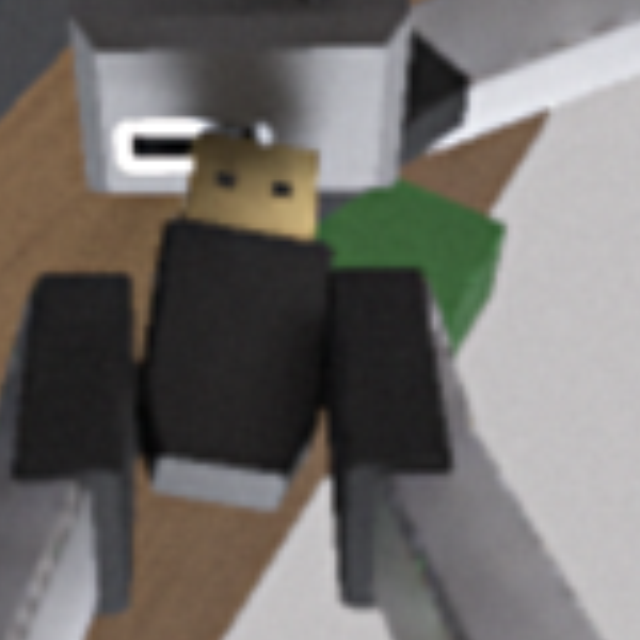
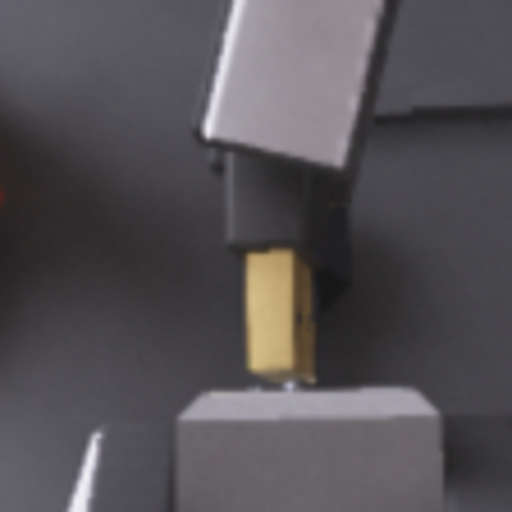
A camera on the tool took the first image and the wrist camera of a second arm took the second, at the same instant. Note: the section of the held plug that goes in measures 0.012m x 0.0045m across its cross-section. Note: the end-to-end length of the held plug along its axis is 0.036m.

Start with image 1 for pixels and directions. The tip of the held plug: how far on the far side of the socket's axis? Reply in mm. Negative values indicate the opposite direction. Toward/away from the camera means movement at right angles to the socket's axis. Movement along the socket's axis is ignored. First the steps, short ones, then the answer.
Image 1: tip at [255, 152], socket at [193, 145]
Image 2: tip at [282, 376], socket at [277, 391]
Let g be the gap along the axis, d the offset away from image 1's camera, and s the offset to the right in image 1
s ≈ 5.9 mm
In image 1 it looks 0.7 mm out along the axis: 0.77 g + 0.64 d - 0.01 s = 0.7
In image 2 it looks 0.6 mm across the axis (right is positive): -1.0 d - 0.02 s = 0.6
Solving: g = 1.6 mm, d = -0.7 mm
So: -0.7
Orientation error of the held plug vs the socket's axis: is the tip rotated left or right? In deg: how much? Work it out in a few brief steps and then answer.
Tip at [255, 152]
30 mm back along its center line: [225, 425]
If it were straight, that would be at [263, 426]
The difference has a component of 38.1 px left
At about 11.84 px/mm, that's 38.1 / 11.84 = 3.2 mm
Its back end leans asin(3.2 / 30) = 6° that way, so its tip points right
So: 6° right
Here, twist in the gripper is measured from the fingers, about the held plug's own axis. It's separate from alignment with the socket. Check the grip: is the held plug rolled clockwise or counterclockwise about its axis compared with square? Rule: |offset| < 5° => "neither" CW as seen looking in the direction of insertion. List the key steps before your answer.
Across its tip, its midline runs from [193, 142] to [316, 163]
Square in the fingers, that would run from [192, 148] to [318, 157]
So it's rolled about 9° clockwise
So: Clockwise
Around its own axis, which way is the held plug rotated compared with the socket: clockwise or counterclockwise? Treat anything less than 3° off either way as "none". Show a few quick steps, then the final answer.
Across its tip, its midline runs from [193, 142] to [316, 163]
Matched to the socket, that would run from [192, 148] to [318, 157]
So it's rolled about 9° clockwise
So: Clockwise
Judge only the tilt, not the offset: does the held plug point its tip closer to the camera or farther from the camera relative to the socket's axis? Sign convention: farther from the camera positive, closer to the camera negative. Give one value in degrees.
0
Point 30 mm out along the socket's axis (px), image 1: [193, 415]
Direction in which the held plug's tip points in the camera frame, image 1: [0.08, -0.74, 0.67]
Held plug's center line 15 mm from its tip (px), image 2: [280, 231]
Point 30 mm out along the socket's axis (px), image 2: [272, 110]
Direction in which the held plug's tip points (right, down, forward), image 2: [0.02, 0.98, -0.20]
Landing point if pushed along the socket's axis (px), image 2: [283, 391]
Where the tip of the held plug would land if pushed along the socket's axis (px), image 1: [254, 140]
